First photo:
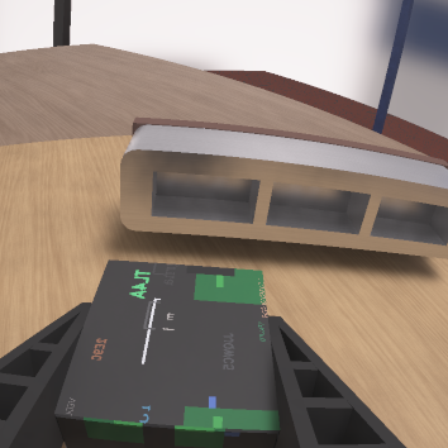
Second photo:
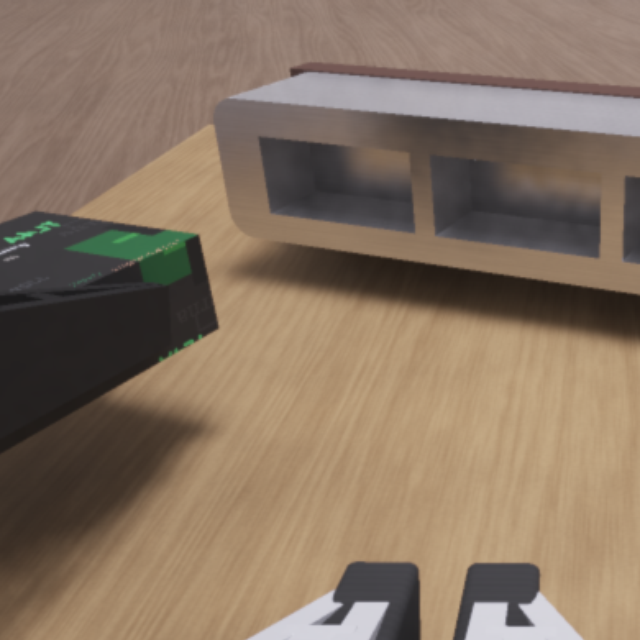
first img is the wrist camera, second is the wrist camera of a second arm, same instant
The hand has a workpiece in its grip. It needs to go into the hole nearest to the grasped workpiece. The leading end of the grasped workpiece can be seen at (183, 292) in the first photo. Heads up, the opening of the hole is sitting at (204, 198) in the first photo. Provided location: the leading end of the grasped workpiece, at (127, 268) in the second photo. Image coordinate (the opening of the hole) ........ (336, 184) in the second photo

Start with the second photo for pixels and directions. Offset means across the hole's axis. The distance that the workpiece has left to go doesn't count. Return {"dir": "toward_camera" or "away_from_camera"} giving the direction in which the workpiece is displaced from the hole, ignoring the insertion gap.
{"dir": "away_from_camera"}

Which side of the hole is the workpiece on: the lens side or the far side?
the far side

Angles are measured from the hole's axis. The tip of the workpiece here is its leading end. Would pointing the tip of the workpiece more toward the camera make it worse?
Yes

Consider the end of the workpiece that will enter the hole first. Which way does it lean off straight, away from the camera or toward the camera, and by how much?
Toward the camera, 2°

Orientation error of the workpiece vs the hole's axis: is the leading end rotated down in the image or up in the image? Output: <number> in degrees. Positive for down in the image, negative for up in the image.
1

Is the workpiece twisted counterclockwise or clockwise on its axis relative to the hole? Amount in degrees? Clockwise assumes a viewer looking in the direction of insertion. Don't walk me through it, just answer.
counterclockwise, 2 degrees
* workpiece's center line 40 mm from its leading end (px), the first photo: (170, 406)
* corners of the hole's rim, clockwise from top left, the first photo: (153, 171), (260, 180), (253, 223), (151, 216)
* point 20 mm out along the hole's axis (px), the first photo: (204, 221)
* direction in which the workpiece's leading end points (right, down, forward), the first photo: [-0.02, -0.61, 0.79]
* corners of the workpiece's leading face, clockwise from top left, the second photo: (37, 210), (200, 233), (220, 327), (63, 298)
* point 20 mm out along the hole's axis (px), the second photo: (289, 208)
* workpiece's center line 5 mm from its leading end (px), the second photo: (107, 276)
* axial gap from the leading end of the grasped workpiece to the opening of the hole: 65 mm
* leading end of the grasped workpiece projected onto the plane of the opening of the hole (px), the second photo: (314, 177)
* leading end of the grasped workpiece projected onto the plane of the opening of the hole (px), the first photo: (189, 194)
